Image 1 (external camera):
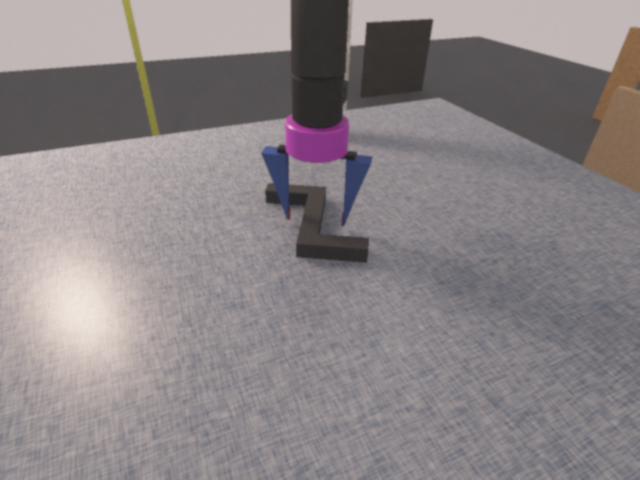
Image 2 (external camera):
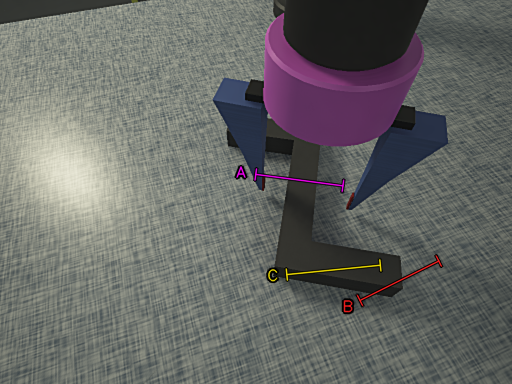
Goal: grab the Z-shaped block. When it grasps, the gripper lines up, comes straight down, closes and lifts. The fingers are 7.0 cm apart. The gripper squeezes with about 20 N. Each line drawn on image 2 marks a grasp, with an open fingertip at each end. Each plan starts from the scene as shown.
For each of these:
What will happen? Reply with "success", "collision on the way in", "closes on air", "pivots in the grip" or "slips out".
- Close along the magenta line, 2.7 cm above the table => closes on air
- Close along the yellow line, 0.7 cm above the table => collision on the way in
